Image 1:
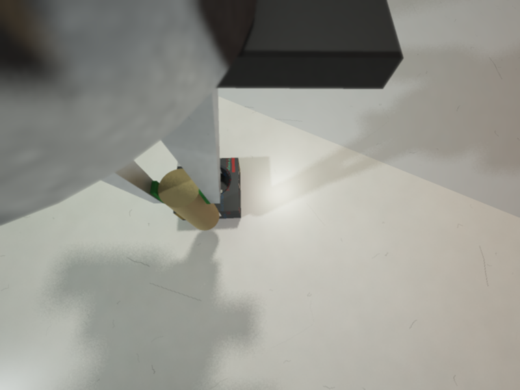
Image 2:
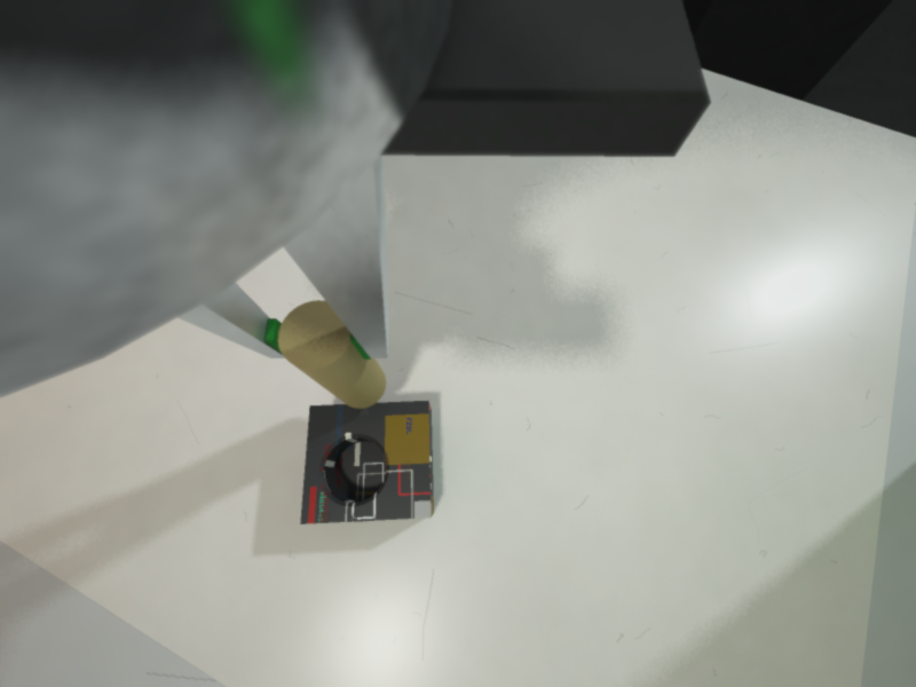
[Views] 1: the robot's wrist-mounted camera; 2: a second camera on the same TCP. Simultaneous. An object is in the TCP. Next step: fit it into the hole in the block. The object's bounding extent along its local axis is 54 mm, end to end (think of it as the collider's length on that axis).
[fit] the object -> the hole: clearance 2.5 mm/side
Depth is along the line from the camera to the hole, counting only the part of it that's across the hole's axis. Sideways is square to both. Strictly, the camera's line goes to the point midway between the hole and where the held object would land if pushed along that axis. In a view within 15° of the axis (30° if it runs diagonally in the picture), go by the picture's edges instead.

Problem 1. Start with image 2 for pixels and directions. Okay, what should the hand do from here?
Move the object 2.1 mm to the left and 31.0 mm toward the bottom of the picture. Then push it straight in.
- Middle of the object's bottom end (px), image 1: (205, 216)
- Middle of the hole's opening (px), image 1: (213, 179)
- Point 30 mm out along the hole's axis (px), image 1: (205, 160)
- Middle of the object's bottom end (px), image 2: (361, 384)
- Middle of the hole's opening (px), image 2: (354, 469)
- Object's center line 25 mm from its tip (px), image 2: (344, 365)
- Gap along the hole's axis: 8.3 mm
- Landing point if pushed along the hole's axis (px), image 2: (366, 388)
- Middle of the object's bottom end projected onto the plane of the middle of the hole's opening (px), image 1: (207, 219)
